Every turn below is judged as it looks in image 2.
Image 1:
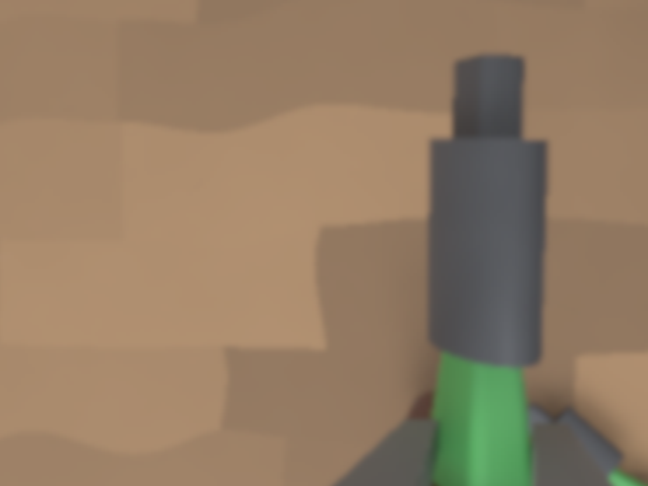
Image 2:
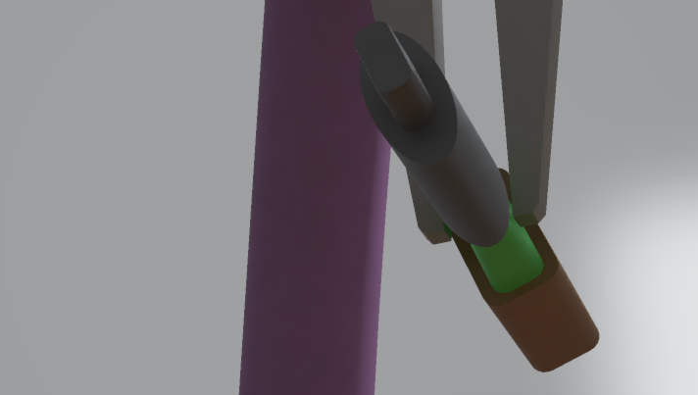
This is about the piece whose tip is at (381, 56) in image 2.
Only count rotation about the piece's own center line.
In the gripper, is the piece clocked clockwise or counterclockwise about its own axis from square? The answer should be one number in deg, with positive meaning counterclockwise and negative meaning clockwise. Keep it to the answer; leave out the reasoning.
+21

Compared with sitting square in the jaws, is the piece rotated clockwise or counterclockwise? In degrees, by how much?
counterclockwise, 21 degrees
